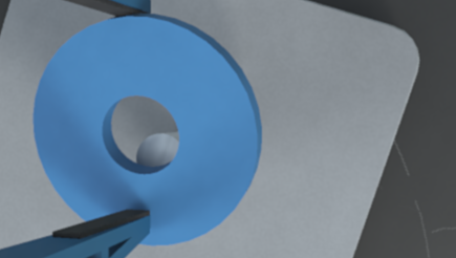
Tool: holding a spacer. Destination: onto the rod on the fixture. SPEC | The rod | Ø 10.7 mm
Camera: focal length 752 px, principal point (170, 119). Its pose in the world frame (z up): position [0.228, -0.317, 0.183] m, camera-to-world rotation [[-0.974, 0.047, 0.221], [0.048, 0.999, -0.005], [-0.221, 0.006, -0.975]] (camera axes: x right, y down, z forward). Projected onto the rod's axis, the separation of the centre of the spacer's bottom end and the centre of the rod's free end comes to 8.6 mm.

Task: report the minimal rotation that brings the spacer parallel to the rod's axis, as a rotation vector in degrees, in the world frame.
[14, -6, 0]

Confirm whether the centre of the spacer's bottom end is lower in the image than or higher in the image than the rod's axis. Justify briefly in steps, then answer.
Leading end at (148, 128), rod at (160, 158)
Gap along the axis ≈ 8.6 mm
Pushed straight on, it lands at (158, 128)
Its miss has a component of 30.8 px up in the image
Scale that way ≈ 4.72 px/mm
Offset = 30.8 / 4.72 = 6.5 mm
Answer: Higher

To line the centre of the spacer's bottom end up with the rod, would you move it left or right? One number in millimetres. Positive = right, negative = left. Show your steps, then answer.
Leading end at (148, 128), rod at (160, 158)
Gap along the axis ≈ 8.6 mm
Pushed straight on, it lands at (158, 128)
Its miss has a component of 2.2 px left
Scale that way ≈ 4.59 px/mm
Offset = 2.2 / 4.59 = 0.5 mm
Answer: 0.5

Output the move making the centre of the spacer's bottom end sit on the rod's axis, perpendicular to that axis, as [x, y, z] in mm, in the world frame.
[-0.2, 6.5, 0.0]

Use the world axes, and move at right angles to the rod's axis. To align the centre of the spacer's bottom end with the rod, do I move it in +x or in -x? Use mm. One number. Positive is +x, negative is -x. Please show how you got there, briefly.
Move right ≈ 0.5 mm, along [-1.00, 0.05, 0.00]
Move down in the image ≈ 6.5 mm, along [0.05, 1.00, 0.00]
x: 0.5 × -1.0 + 6.5 × 0.05 = -0.2 mm
Answer: -0.2

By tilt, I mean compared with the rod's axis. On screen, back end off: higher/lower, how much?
Lower, 15°

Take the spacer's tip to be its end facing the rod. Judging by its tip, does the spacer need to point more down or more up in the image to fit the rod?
down
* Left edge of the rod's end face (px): (136, 158)
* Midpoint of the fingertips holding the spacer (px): (138, 114)
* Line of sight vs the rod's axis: 14 deg
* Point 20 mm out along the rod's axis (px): (135, 165)
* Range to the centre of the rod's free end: 15.9 cm
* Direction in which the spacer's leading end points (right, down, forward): [0.31, -0.26, 0.92]
